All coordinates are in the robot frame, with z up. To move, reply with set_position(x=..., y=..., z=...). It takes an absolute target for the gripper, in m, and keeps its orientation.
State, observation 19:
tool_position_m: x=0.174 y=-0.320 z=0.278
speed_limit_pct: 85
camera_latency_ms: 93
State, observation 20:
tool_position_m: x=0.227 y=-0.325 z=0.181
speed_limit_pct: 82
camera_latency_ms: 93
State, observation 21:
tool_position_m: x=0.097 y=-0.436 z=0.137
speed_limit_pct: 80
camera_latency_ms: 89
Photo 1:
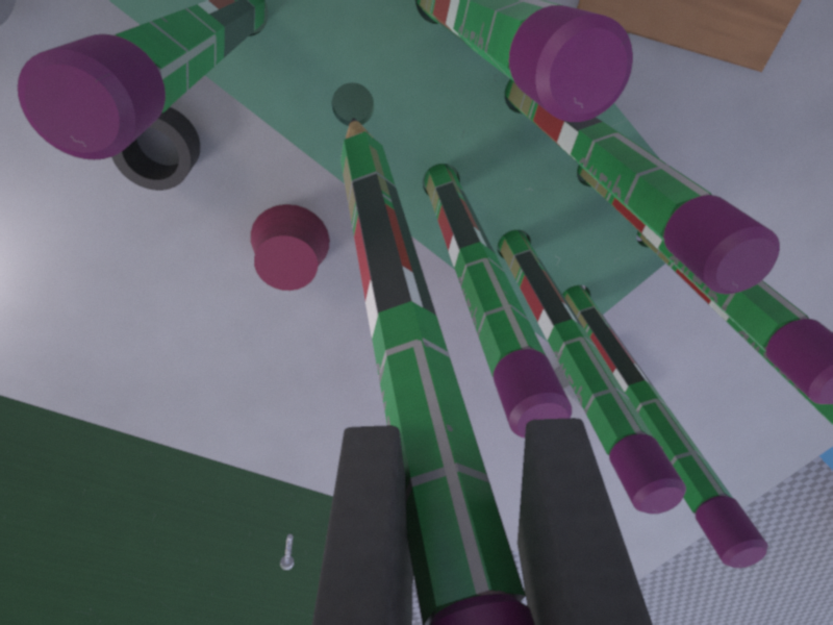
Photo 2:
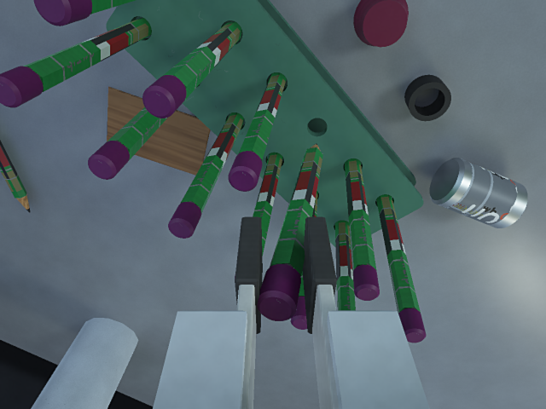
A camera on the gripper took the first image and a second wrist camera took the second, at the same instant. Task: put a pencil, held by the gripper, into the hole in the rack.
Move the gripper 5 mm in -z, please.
set_position(x=0.097, y=-0.436, z=0.132)
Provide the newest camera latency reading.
89 ms
